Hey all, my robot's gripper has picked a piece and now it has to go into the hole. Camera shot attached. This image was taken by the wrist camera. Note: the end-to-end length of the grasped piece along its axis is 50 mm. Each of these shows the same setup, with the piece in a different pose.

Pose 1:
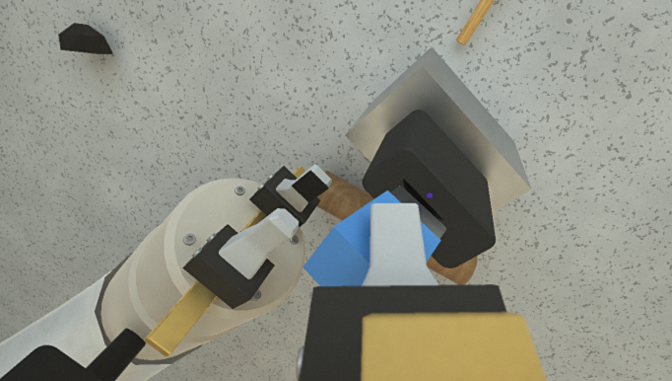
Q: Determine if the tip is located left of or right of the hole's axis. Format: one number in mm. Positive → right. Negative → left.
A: 1
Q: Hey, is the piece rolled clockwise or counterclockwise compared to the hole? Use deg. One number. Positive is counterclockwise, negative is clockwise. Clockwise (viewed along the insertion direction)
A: 13
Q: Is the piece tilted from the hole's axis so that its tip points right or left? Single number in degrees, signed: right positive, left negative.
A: 15
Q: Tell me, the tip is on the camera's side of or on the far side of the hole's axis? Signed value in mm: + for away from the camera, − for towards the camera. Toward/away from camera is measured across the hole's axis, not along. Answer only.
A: -2
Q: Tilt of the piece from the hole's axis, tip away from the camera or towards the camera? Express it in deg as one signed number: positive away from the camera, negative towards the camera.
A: 11
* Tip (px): (421,209)
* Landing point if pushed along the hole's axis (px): (423,197)

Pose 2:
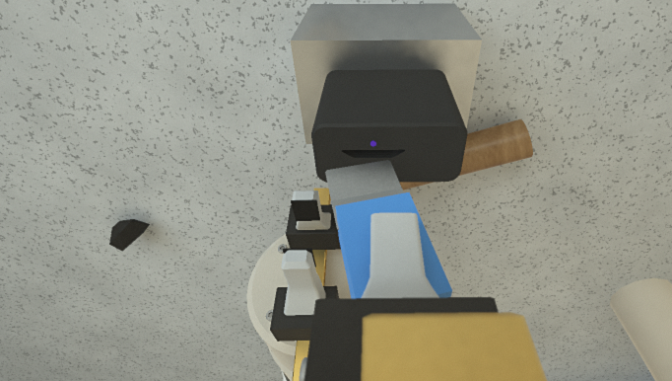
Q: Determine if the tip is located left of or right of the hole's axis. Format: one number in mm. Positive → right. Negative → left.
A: -5
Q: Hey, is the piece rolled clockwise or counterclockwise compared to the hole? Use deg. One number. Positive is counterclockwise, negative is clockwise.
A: 0
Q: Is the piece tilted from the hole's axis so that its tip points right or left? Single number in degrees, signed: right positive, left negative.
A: -14
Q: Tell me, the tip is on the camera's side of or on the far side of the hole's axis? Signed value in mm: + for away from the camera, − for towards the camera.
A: 0
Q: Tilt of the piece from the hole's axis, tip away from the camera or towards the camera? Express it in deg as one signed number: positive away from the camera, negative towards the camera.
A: -4
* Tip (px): (358,168)
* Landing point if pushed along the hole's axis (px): (358,153)

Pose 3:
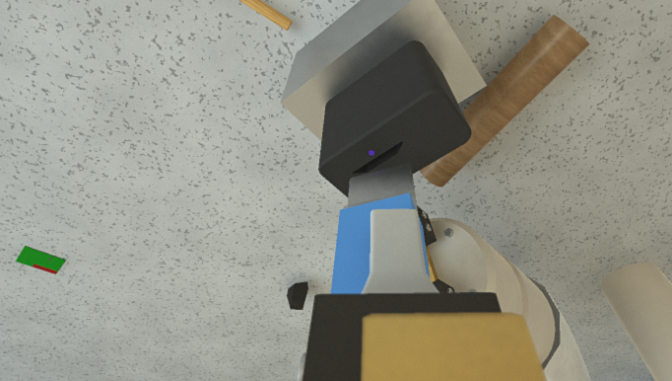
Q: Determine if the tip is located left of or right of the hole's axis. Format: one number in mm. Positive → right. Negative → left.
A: 0
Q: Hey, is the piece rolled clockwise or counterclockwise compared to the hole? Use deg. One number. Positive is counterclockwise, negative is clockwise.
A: -19
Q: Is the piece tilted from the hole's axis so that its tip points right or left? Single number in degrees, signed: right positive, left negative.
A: 3
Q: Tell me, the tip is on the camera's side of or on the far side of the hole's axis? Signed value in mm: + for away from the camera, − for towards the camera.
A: 0
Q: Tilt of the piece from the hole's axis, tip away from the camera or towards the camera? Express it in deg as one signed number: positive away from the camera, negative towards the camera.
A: 1
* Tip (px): (381,173)
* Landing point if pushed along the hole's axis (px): (379,160)

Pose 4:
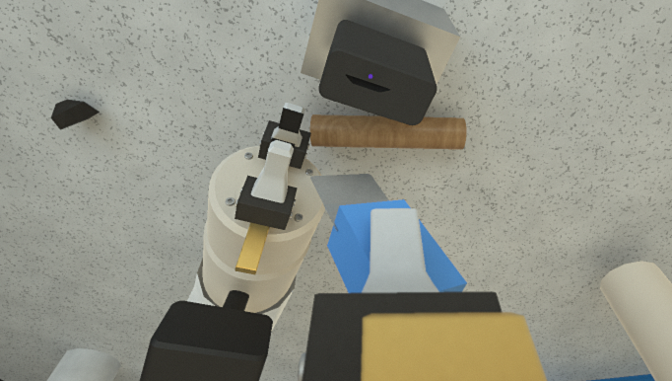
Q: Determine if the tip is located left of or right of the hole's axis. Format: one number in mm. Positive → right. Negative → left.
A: -7
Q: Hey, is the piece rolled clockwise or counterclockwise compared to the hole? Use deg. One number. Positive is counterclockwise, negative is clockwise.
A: 2
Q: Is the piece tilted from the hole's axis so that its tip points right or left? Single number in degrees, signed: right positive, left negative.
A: -26
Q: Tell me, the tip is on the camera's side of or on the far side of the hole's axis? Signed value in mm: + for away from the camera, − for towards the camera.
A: 4
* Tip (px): (340,178)
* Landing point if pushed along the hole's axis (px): (352,92)

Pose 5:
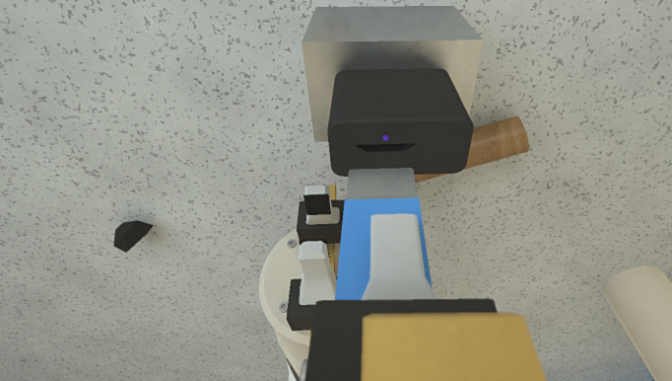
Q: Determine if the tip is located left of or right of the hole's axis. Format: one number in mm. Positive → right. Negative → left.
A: -2
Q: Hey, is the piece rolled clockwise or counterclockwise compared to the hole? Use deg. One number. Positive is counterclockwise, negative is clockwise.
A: 1
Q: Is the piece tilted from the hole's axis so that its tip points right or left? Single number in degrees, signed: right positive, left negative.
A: 2
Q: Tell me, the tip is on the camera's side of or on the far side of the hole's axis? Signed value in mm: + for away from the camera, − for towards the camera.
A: 0
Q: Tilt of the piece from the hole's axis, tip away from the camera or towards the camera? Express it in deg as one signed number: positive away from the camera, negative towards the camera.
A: 0
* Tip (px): (381,171)
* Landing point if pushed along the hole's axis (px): (379,147)

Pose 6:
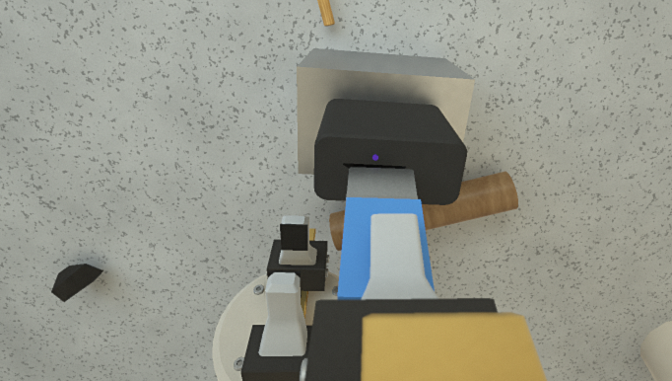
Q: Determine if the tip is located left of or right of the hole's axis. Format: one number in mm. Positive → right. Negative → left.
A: 2
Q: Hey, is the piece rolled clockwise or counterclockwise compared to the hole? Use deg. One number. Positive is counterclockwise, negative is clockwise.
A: 2
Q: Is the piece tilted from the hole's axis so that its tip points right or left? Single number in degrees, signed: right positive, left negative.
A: 3
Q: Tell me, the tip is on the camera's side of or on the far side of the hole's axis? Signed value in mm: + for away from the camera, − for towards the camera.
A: -1
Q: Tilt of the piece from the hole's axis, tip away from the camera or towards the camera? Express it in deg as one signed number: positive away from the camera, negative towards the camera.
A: -12
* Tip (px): (381,171)
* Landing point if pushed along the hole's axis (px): (380,166)

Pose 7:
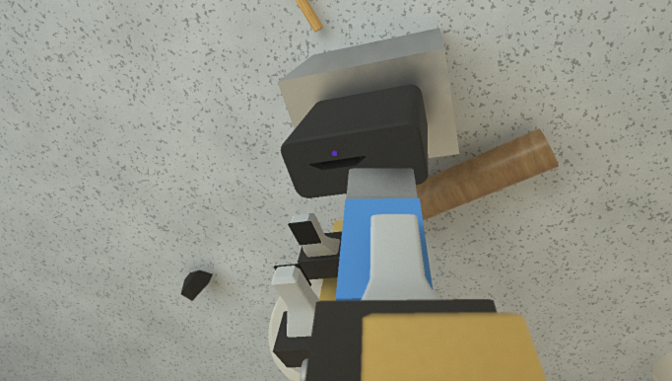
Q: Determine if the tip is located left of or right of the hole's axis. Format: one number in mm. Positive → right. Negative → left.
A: 15
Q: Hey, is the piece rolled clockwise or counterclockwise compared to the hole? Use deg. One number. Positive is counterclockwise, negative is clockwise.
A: -13
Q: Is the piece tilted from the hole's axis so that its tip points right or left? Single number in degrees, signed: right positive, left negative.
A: -10
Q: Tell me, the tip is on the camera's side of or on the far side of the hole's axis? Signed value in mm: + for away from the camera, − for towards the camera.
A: -8
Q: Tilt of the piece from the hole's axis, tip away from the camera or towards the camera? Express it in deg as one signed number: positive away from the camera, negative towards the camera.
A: -6
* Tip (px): (381,171)
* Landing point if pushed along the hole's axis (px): (384,158)

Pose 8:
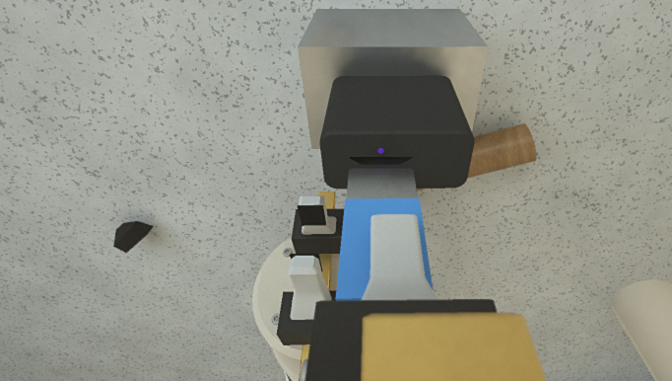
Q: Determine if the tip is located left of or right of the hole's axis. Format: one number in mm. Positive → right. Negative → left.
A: 0
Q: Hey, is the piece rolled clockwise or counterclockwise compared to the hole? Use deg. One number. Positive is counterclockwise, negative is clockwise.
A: 0
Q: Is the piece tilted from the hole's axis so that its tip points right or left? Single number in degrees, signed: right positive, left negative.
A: 0
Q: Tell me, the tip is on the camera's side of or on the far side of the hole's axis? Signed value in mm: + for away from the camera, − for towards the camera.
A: 0
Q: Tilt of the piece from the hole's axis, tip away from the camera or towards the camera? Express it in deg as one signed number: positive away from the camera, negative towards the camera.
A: 0
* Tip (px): (381,171)
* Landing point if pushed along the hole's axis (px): (380,160)
